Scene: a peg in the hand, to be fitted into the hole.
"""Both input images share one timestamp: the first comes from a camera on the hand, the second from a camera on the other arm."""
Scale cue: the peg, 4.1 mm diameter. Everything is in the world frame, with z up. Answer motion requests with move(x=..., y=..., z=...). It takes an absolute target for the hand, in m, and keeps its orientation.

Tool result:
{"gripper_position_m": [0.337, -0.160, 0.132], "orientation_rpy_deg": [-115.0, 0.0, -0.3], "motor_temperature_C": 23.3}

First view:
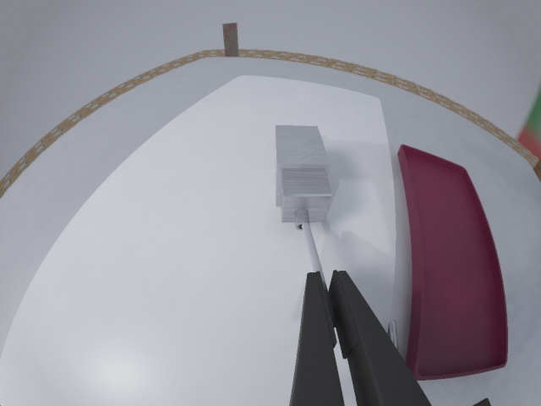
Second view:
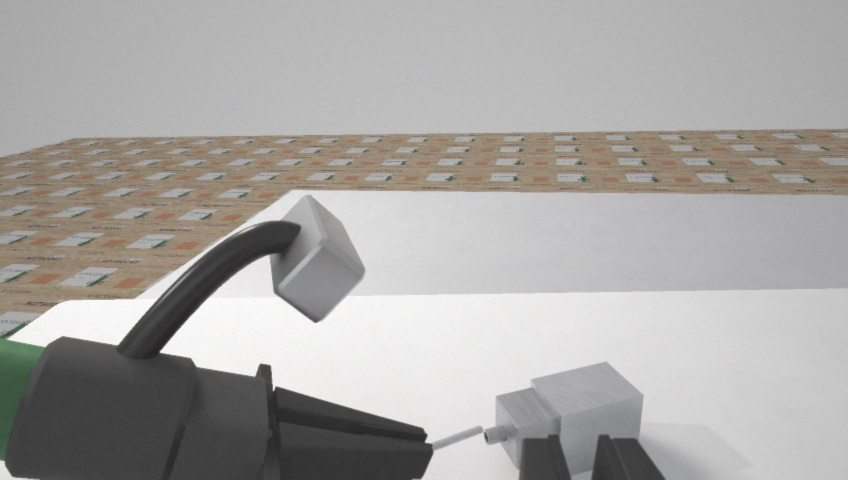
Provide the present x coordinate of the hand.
0.337 m

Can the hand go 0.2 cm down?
move(x=0.337, y=-0.160, z=0.130)

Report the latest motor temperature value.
23.3 C
